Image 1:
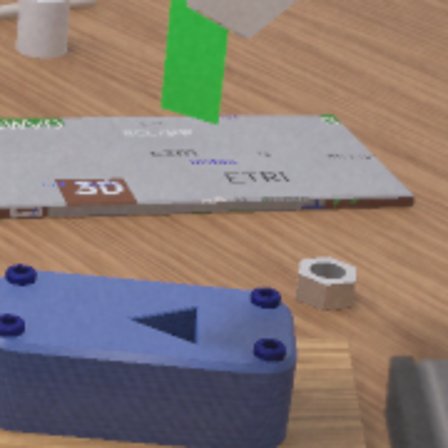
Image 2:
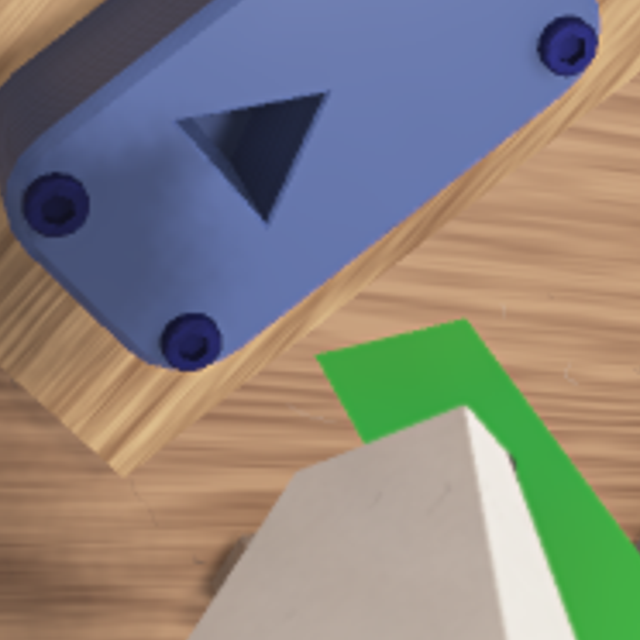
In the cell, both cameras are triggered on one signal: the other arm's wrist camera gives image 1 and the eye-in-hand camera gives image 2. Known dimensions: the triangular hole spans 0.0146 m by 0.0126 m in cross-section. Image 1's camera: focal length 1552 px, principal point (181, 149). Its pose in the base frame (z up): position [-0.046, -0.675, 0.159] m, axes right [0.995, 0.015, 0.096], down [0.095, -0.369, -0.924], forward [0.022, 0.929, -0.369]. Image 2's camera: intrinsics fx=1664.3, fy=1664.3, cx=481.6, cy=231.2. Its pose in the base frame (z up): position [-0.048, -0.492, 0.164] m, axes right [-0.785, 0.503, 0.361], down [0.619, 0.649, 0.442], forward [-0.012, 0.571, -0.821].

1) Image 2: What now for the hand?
It's lined up and straight, so slide it straight in.
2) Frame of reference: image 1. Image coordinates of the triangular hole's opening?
(174, 322)
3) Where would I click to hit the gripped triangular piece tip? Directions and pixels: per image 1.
(198, 111)
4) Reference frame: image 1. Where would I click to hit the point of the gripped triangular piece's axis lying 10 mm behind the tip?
(204, 58)
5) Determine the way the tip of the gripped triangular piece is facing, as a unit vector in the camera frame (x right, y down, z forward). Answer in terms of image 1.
[-0.09, 0.92, 0.37]
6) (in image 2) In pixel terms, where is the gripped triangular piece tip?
(394, 374)
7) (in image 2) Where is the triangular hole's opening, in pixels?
(257, 148)
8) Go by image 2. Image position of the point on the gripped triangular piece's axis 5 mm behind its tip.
(416, 410)
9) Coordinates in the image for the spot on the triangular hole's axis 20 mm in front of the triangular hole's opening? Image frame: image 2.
(315, 241)
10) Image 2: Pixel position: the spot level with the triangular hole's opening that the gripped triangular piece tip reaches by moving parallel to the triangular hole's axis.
(253, 147)
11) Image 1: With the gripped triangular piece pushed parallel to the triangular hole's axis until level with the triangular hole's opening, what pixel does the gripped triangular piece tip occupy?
(175, 323)
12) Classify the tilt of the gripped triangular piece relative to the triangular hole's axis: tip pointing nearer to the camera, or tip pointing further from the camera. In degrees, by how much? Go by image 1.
0.0 degrees
